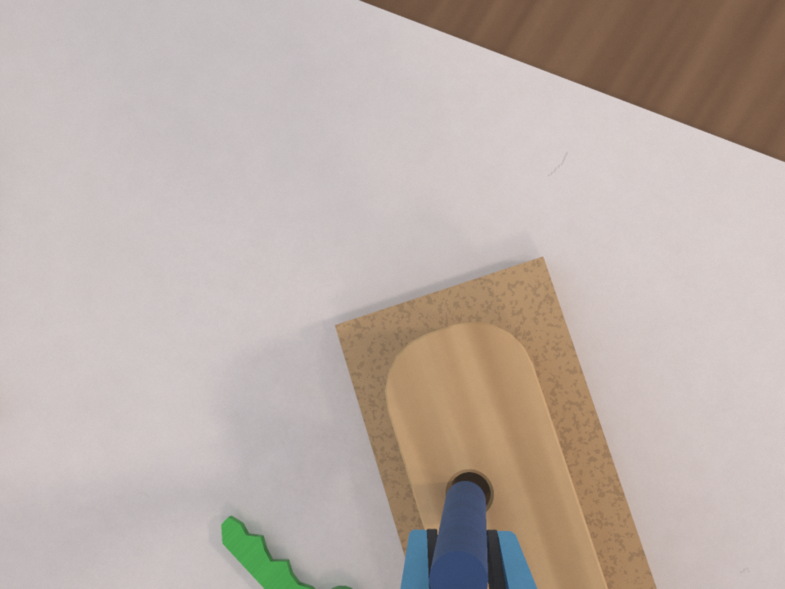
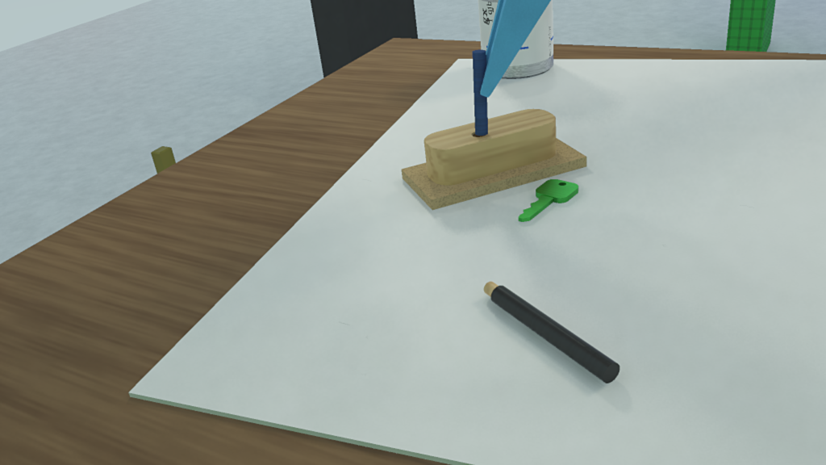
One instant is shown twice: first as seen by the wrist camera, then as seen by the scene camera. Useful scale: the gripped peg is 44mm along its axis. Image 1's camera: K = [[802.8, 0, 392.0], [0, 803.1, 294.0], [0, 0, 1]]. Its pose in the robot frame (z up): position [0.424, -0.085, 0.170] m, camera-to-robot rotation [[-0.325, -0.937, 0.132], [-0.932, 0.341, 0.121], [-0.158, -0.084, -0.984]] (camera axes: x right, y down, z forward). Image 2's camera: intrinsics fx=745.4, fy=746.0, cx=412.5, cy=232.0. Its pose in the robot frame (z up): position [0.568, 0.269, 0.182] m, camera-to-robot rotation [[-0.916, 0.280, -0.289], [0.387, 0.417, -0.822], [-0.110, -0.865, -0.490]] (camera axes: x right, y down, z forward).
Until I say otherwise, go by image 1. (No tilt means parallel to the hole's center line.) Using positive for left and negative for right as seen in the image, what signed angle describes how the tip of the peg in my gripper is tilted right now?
3°

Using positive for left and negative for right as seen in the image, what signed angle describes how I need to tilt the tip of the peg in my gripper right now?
-3°

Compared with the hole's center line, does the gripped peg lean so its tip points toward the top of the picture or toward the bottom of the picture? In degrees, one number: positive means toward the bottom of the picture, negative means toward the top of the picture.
-3

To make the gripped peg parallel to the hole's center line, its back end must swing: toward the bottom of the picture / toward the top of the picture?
up

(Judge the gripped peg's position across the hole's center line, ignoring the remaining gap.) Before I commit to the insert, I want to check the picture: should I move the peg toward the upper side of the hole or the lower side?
Move it toward the upper side in the picture.

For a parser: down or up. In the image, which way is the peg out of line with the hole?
down

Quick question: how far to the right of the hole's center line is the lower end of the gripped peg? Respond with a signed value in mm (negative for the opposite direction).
-1

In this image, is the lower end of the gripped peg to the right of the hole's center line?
no
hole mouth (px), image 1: (469, 493)
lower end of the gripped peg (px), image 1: (465, 501)
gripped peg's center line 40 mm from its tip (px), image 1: (459, 570)
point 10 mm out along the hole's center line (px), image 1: (465, 503)
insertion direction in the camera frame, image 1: [0.16, 0.08, 0.98]
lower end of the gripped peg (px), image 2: (481, 133)
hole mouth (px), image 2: (479, 134)
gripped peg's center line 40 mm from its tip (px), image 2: (479, 59)
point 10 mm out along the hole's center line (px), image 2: (477, 116)
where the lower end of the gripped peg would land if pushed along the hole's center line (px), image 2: (481, 134)
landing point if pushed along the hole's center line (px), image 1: (465, 500)

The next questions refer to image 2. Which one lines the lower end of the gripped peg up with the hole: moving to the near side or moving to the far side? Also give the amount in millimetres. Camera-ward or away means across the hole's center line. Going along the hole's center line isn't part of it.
far side, 1 mm

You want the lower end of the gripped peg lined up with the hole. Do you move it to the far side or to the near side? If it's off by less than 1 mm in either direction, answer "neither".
neither
